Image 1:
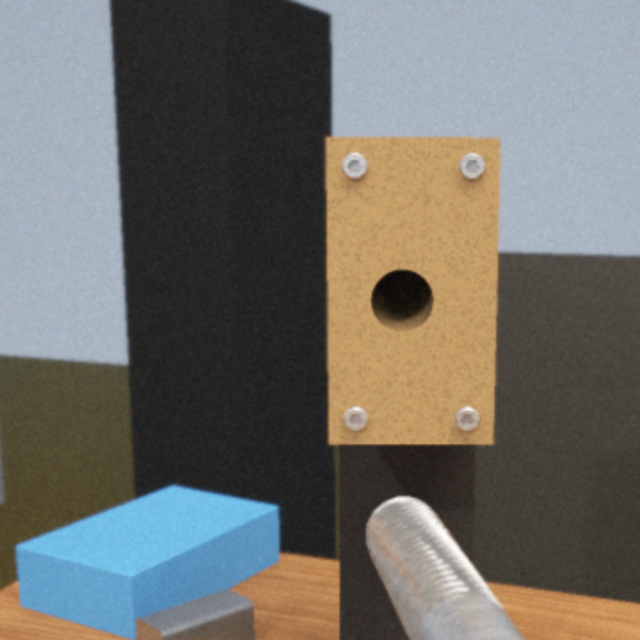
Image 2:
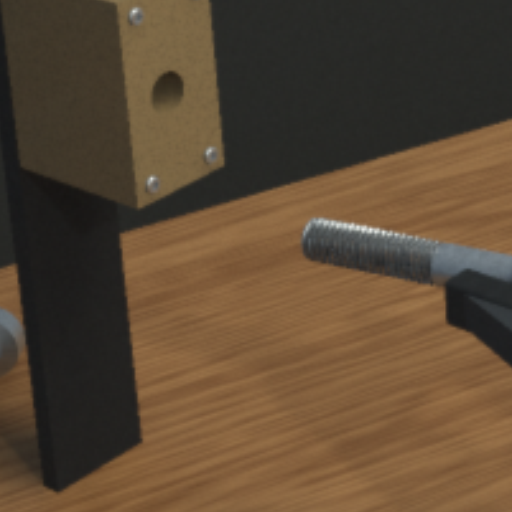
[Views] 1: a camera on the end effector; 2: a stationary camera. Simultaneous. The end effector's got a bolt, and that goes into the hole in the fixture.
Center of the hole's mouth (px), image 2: [167, 93]
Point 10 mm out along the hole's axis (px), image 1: [402, 307]
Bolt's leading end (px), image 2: [312, 238]
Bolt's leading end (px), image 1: [402, 531]
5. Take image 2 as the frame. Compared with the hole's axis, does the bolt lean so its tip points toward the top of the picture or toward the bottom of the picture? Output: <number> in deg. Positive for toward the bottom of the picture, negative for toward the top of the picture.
7
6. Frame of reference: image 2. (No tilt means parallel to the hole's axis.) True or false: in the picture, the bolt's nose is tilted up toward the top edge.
False
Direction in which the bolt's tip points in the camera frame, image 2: [-0.87, -0.11, 0.48]
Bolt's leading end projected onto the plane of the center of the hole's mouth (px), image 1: [399, 445]
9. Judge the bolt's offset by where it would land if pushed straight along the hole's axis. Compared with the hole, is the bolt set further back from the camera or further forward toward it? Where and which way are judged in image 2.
Further back
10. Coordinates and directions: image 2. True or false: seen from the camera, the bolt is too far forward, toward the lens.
False
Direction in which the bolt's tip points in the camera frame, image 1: [-0.18, -0.19, 0.97]
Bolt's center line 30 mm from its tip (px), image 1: [446, 607]
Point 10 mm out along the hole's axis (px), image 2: [193, 101]
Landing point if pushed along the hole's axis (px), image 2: [176, 191]
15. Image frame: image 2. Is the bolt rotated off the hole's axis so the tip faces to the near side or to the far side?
Near side
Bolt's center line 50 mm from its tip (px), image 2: [476, 271]
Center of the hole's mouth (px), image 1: [402, 300]
